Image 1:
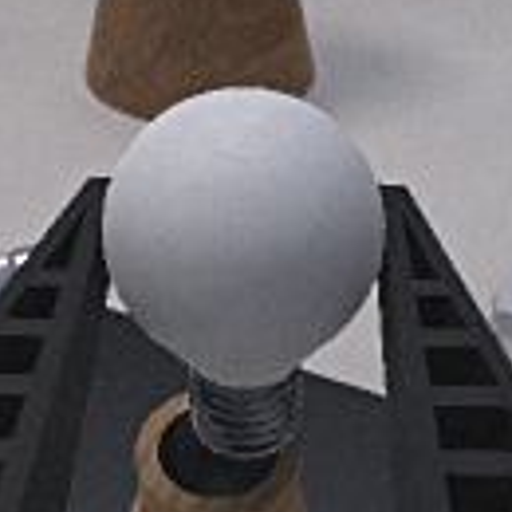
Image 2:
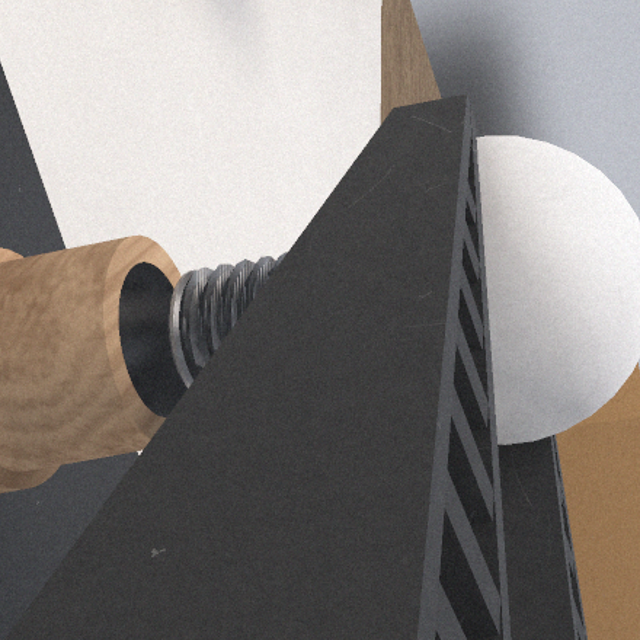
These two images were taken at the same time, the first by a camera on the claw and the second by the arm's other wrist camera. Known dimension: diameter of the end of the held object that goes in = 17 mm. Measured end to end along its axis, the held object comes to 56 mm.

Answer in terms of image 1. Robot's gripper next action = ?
Tilt the held object's back end 4° further from the camera, pivoting on its leading end. Shift the held object 4.0 mm to the left and 3.5 mm nearer to the camera. Then slide it straight in.
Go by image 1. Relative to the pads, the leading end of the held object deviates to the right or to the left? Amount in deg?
0°
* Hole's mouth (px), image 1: [218, 447]
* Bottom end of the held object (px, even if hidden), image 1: [245, 416]
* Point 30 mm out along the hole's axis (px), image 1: [218, 298]
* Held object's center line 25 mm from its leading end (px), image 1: [244, 301]
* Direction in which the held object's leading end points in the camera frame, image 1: [-0.02, 0.78, 0.63]
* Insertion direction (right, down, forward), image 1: [-0.03, 0.82, 0.57]
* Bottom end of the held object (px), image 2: [199, 336]
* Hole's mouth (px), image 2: [157, 339]
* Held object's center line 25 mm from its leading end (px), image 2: [393, 305]
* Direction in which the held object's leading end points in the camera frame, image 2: [-0.97, 0.16, 0.15]
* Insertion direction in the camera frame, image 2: [-0.98, 0.19, 0.09]
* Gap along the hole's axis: 2.9 mm
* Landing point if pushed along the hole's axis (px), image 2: [176, 340]
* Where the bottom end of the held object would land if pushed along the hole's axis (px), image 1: [245, 429]
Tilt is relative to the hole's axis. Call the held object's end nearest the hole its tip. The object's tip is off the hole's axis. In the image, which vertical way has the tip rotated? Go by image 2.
Up
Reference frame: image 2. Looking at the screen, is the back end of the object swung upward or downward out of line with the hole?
downward
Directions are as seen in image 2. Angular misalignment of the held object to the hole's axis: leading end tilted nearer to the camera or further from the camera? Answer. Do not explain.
Further
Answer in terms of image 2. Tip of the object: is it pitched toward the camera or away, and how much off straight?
Away, 4°
